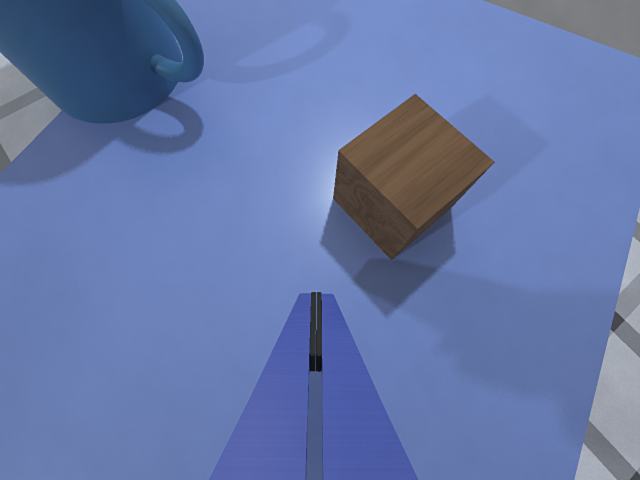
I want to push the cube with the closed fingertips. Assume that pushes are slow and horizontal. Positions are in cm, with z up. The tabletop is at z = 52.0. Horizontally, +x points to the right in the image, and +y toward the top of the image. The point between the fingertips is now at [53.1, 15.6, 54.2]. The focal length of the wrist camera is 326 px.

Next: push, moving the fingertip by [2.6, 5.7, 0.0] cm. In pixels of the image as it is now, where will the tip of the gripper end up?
[369, 181]

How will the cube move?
It slides, and turns clockwise by about 20° (seen from above).
